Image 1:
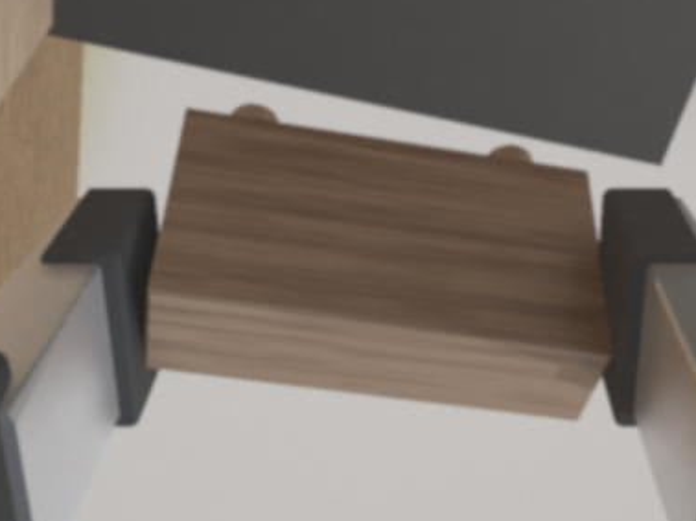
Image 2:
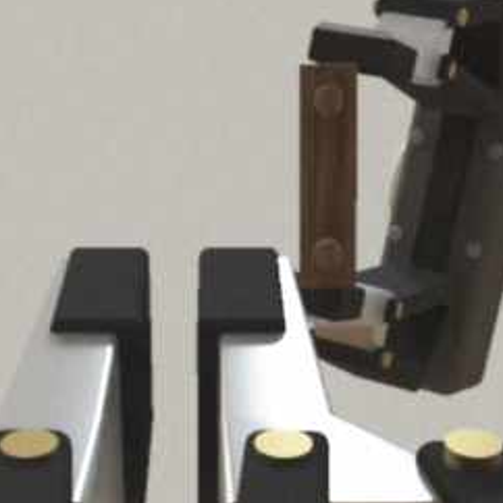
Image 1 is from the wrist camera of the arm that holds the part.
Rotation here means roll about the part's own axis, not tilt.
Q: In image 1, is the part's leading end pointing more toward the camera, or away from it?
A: Away
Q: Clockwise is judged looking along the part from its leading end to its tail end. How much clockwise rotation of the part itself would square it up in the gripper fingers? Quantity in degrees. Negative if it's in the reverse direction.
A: +12
